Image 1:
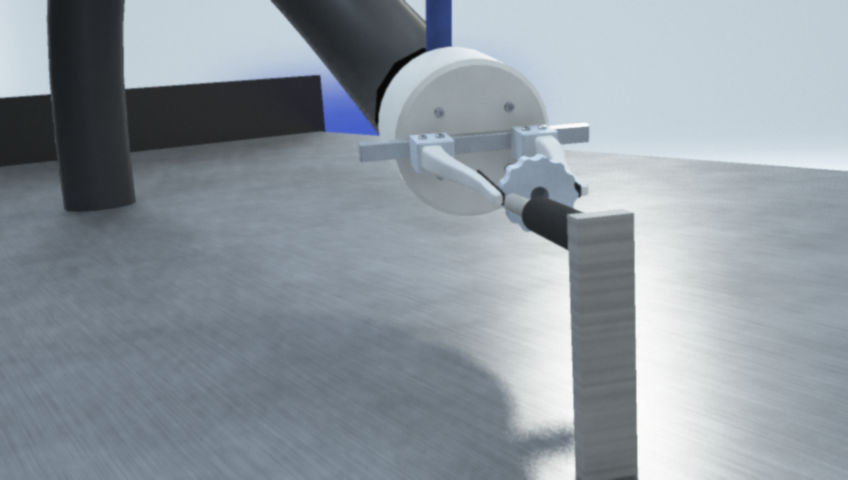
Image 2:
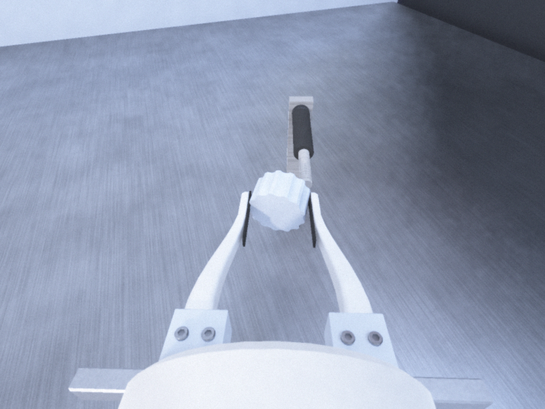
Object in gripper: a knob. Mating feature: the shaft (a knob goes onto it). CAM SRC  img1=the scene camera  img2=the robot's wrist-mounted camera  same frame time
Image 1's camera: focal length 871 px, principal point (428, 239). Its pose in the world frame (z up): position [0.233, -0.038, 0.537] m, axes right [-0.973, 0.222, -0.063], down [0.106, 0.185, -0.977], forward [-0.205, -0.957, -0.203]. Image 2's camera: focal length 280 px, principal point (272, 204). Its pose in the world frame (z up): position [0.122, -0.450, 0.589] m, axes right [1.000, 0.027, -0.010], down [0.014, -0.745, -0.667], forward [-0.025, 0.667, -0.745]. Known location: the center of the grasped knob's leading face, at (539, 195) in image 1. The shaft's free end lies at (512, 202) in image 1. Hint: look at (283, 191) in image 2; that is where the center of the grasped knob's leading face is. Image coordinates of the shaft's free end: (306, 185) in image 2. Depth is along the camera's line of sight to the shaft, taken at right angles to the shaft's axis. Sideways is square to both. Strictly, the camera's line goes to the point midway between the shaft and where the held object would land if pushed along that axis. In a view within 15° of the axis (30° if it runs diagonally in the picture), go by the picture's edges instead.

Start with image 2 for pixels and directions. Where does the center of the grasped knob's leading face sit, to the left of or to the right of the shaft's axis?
left

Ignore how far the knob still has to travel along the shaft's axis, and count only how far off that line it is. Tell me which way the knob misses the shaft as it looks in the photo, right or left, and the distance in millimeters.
Left, 12 millimeters

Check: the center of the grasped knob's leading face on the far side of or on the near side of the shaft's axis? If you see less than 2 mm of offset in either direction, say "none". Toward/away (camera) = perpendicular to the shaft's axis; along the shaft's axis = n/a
none

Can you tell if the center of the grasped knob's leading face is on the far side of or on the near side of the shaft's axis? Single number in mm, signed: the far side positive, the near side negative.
-1
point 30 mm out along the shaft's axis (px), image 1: (489, 191)
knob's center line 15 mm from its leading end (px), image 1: (534, 191)
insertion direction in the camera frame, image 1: [0.22, 0.19, -0.96]
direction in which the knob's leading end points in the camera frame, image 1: [0.00, 0.17, -0.99]
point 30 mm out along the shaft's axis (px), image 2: (309, 229)
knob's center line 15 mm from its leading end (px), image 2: (276, 212)
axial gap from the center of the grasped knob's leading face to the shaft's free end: 5 mm
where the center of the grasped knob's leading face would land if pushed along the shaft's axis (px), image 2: (283, 183)
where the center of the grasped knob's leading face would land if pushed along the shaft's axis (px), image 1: (544, 197)
